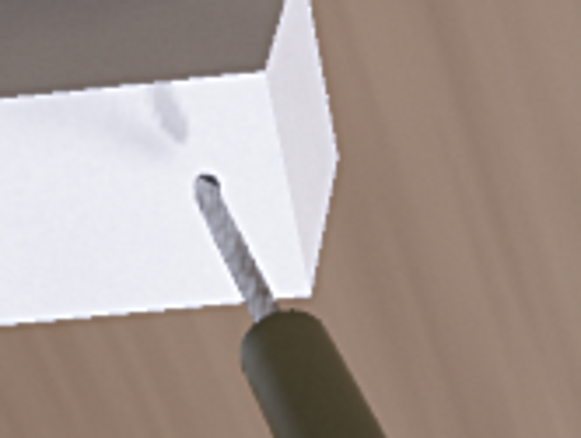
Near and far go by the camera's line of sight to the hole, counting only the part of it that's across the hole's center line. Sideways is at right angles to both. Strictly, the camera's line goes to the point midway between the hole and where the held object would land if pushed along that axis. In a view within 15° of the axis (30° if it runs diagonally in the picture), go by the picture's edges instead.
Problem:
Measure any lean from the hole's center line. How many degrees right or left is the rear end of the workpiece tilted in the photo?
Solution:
17° right.

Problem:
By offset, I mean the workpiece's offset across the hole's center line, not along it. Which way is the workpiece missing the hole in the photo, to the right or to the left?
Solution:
It's missing it to the left.

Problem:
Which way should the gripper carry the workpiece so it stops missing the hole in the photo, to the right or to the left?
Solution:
It should carry it to the right.

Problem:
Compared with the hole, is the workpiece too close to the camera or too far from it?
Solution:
Too close

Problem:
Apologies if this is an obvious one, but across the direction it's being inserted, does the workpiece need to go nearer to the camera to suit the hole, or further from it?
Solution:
further

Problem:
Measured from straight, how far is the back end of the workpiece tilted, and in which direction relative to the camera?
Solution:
10°, toward the camera

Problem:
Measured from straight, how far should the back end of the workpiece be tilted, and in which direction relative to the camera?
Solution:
10°, away from the camera
